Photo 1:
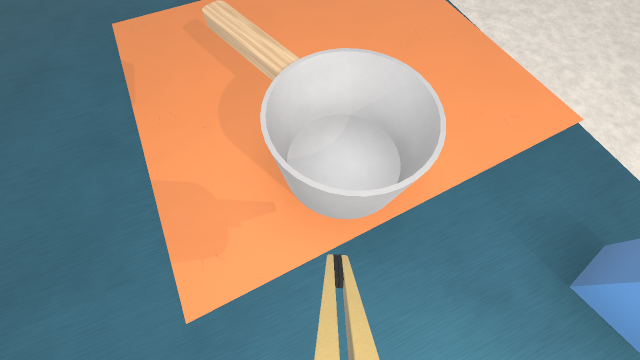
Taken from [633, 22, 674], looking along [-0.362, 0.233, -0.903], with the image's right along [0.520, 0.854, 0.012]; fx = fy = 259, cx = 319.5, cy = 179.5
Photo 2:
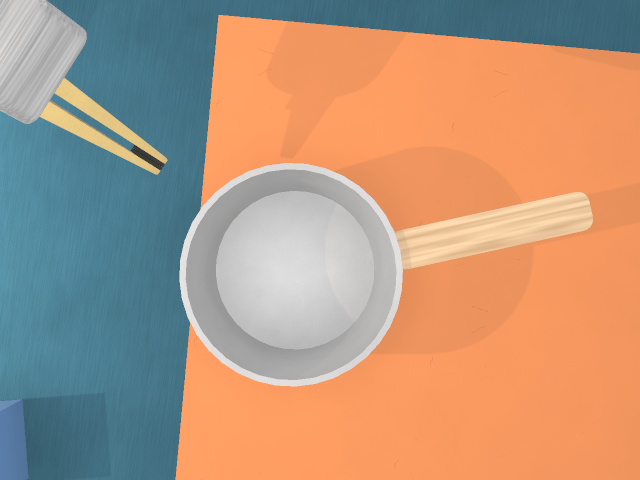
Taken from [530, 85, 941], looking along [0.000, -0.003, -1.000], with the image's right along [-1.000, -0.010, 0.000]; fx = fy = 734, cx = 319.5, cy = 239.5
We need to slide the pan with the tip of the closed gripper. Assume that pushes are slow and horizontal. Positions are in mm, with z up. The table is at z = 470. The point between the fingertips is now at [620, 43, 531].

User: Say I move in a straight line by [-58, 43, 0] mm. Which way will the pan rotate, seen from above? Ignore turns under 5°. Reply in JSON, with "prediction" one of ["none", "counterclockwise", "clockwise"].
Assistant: {"prediction": "none"}

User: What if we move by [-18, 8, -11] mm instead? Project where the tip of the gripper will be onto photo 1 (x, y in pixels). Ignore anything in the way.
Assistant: [330, 228]

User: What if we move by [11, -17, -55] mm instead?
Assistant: [320, 297]
